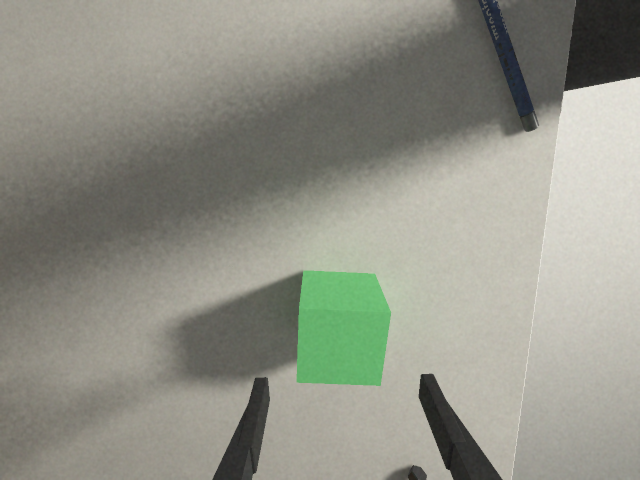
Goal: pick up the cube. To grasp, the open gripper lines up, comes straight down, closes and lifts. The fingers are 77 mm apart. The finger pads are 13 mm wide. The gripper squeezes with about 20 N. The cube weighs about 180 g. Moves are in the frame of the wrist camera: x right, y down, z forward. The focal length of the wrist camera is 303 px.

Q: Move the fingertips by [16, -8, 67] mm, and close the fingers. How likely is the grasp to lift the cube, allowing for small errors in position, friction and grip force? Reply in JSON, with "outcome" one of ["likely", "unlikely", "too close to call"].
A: {"outcome": "unlikely"}

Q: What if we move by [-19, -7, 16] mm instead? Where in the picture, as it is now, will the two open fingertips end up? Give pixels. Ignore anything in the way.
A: [241, 362] and [377, 359]

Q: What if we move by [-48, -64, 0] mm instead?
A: [176, 265] and [326, 261]
